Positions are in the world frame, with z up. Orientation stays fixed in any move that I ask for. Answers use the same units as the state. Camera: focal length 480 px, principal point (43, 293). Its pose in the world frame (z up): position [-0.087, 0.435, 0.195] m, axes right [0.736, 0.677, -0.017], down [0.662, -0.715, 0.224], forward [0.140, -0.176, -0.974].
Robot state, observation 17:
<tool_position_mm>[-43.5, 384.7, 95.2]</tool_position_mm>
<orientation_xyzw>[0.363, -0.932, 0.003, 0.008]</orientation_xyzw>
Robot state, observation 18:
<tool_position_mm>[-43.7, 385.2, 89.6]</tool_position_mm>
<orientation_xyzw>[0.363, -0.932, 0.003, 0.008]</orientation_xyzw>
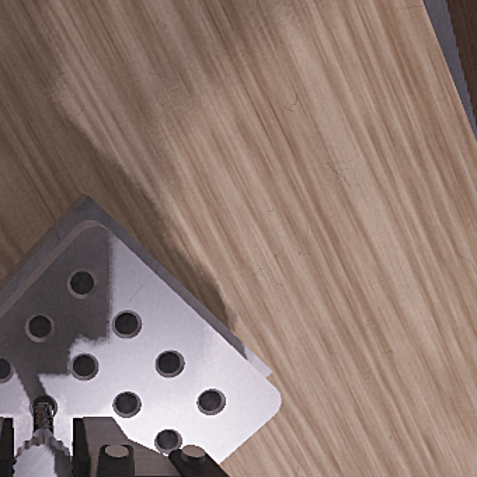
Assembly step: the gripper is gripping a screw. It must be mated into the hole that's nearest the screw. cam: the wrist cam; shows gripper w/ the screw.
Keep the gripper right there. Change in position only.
[0.0, 0.0, 0.0]
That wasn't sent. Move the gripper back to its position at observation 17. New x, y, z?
[-43.5, 384.7, 95.2]
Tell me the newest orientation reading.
[0.363, -0.932, 0.003, 0.008]
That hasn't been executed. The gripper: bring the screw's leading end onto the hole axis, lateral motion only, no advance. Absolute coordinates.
[-43.7, 385.2, 89.6]
